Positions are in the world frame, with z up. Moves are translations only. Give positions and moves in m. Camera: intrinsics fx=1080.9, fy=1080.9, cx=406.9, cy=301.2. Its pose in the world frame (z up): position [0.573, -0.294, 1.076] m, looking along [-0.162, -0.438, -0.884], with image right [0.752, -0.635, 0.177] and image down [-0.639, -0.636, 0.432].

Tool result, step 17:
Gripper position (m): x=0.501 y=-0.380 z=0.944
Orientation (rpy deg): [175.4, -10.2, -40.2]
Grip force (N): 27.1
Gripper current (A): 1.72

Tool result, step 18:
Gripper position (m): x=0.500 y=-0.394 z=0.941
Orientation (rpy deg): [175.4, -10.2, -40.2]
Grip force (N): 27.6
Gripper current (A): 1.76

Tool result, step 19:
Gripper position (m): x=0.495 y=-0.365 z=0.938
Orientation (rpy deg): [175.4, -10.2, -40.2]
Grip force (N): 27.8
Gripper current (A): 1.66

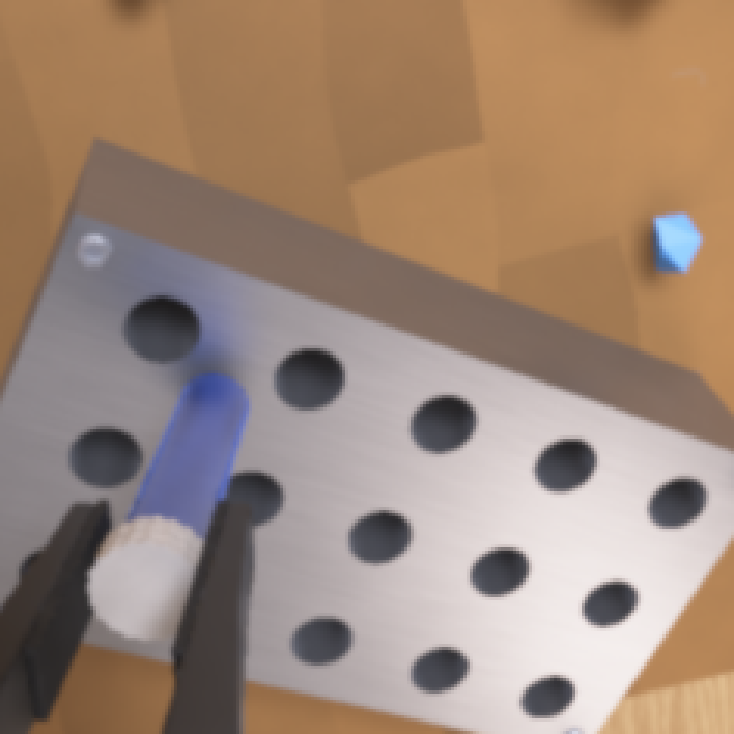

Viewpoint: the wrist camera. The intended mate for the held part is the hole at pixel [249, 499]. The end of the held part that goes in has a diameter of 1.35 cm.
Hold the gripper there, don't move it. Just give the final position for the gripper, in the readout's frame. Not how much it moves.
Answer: x=0.495 y=-0.365 z=0.938
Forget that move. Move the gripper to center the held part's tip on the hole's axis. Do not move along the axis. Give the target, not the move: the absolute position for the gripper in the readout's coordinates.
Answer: x=0.482 y=-0.388 z=0.938
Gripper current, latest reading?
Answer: 1.66 A
